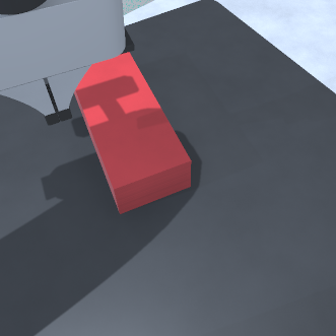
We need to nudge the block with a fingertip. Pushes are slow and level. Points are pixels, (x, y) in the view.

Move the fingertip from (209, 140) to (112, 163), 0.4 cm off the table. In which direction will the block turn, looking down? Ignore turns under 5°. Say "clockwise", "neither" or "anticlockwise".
clockwise
